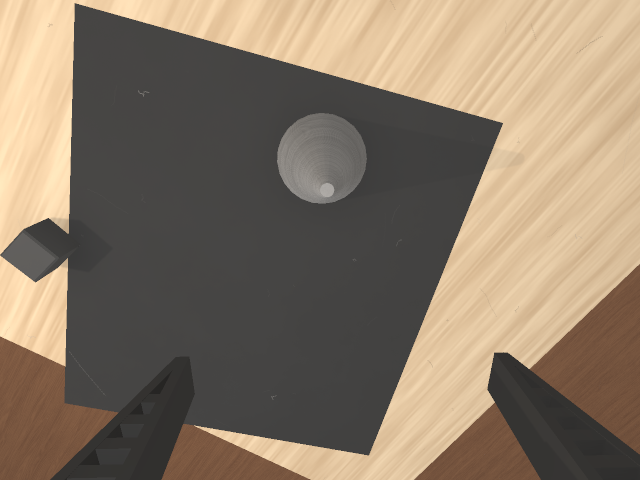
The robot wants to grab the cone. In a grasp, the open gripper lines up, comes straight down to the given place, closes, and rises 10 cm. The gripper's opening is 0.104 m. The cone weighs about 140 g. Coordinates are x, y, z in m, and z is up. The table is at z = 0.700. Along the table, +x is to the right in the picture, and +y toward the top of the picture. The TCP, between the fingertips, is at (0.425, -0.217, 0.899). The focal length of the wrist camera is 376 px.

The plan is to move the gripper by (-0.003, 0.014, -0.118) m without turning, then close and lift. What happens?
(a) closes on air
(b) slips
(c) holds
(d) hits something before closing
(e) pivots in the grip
a

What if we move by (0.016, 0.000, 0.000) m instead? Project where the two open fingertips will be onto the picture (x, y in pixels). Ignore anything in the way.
(239, 374) and (536, 370)

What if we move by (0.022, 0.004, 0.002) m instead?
(254, 367) and (558, 363)
